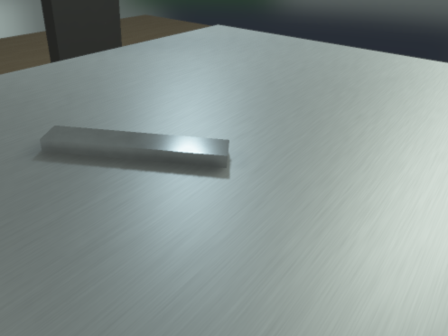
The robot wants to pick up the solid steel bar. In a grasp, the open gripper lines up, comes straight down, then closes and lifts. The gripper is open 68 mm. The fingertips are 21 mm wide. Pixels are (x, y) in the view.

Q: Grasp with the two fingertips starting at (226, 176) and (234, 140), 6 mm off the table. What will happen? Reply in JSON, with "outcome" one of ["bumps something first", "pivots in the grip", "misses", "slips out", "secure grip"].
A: {"outcome": "pivots in the grip"}
